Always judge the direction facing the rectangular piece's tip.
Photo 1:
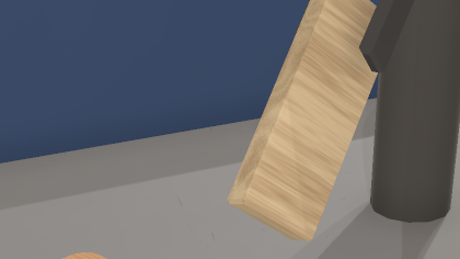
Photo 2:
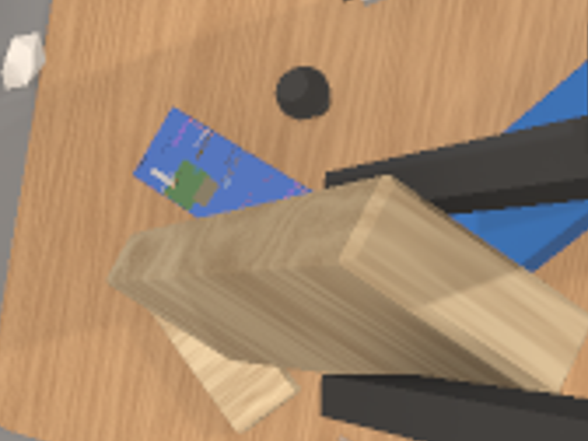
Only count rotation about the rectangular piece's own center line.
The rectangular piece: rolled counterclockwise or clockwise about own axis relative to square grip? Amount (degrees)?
30° counterclockwise

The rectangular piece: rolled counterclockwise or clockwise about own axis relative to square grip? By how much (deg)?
30° counterclockwise
